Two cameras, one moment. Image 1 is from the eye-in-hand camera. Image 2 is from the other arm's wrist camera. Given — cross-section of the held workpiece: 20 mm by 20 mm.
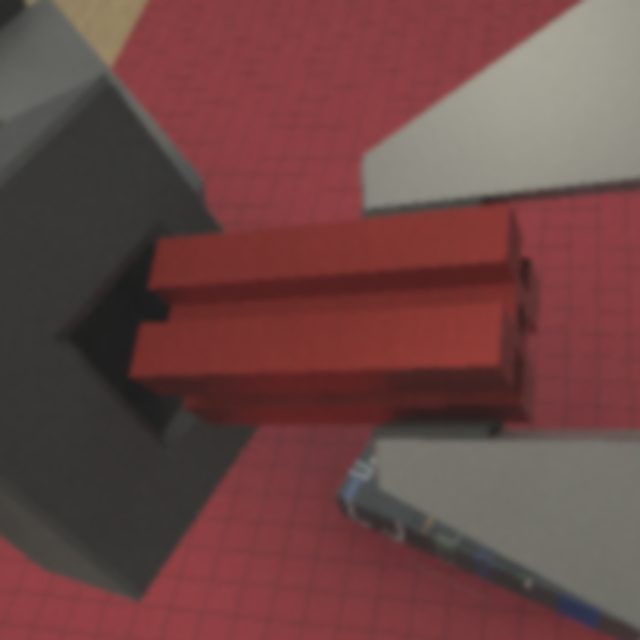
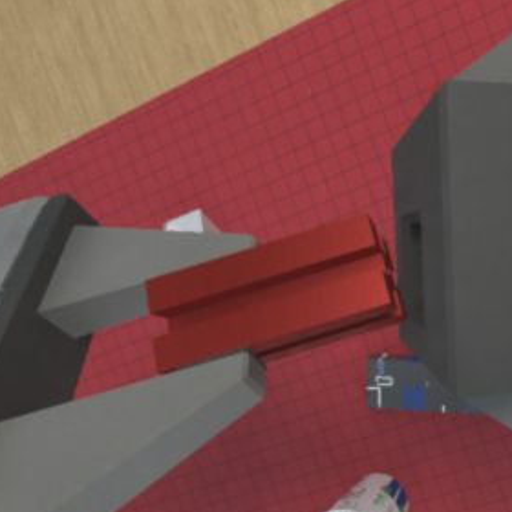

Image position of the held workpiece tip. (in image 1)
(185, 336)
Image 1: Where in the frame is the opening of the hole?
(164, 338)
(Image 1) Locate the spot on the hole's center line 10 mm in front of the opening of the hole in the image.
(205, 335)
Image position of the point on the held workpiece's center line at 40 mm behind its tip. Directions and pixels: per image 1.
(454, 323)
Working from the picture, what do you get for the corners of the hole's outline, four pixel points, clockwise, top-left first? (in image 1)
(160, 238), (241, 337), (168, 435), (73, 338)
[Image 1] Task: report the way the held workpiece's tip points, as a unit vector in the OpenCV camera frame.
[-0.93, 0.01, 0.38]
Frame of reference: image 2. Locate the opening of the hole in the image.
(411, 268)
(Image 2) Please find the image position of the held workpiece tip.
(388, 269)
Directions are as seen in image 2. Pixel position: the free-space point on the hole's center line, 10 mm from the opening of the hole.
(366, 270)
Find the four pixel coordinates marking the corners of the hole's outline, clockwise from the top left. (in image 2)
(401, 224), (418, 219), (422, 319), (405, 307)
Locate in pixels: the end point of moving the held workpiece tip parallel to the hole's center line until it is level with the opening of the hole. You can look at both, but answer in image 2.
(411, 268)
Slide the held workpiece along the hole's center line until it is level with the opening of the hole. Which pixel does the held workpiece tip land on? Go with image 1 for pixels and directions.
(165, 337)
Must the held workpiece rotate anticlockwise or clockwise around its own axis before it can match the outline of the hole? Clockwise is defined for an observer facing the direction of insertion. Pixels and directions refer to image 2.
clockwise
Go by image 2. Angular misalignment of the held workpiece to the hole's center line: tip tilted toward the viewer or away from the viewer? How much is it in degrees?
toward, 15°
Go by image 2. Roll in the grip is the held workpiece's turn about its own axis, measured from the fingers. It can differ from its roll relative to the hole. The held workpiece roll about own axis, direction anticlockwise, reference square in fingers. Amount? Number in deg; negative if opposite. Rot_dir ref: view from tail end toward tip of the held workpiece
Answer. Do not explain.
-26
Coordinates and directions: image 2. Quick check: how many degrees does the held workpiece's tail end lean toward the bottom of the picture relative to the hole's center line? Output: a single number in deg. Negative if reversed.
14
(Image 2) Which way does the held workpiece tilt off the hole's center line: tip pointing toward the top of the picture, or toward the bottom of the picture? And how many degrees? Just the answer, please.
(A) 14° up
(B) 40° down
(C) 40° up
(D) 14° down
A
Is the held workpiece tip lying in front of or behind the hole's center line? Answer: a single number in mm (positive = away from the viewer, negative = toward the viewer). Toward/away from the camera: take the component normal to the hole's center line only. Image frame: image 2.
0.1
